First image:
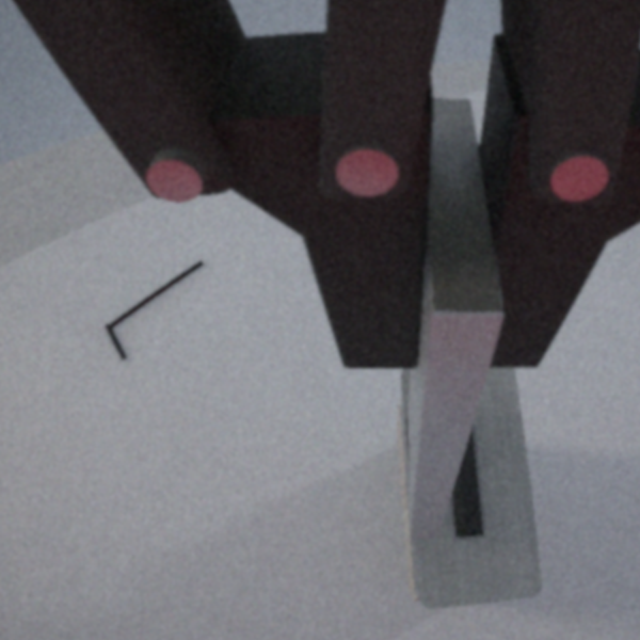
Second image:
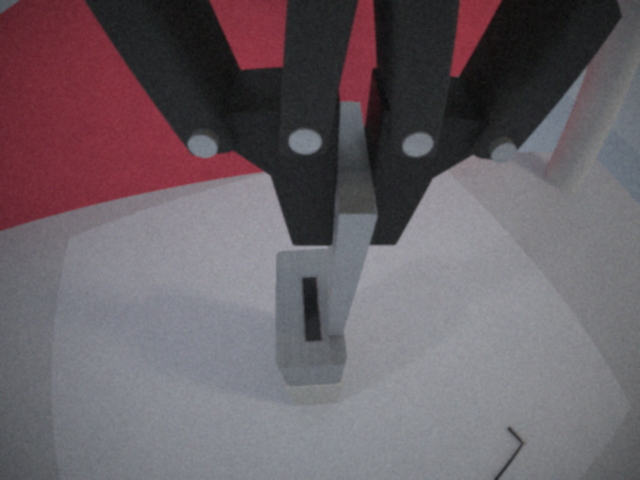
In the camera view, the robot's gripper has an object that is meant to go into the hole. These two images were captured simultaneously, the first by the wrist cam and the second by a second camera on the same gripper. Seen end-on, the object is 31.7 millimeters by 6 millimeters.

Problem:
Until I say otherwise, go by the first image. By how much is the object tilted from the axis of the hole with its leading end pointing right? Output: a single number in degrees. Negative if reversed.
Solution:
0
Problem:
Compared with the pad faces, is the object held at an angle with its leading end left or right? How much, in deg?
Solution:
0 degrees
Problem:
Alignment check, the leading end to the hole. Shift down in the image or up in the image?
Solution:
Up
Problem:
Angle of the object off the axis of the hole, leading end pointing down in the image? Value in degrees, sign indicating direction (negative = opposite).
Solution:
10
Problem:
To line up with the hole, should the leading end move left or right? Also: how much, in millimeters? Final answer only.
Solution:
Right, 10 mm
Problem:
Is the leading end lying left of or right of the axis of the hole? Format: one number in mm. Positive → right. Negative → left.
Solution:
-10
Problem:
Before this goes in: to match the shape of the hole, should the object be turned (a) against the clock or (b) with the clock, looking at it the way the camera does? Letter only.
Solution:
a
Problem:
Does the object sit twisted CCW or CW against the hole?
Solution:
It sits twisted 4° CW.
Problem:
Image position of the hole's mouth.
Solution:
(463, 469)
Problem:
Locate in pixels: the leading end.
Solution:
(422, 471)
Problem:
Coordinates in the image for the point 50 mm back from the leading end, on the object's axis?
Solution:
(435, 361)
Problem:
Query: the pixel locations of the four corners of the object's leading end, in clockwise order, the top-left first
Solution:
(408, 408), (433, 408), (437, 538), (409, 538)
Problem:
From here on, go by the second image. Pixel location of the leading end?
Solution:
(334, 299)
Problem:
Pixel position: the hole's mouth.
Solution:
(311, 306)
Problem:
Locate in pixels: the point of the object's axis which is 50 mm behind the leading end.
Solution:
(341, 241)
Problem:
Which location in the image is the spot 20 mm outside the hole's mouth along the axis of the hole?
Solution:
(309, 282)
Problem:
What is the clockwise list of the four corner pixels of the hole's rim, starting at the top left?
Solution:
(302, 276), (316, 275), (321, 339), (305, 340)
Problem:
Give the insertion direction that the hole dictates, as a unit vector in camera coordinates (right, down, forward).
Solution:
[0.00, 0.66, 0.75]
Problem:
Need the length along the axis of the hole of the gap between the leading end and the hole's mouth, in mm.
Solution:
5 mm
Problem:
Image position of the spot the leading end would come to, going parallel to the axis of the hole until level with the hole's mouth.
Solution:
(334, 304)
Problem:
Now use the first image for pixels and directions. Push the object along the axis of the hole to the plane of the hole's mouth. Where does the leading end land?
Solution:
(421, 474)
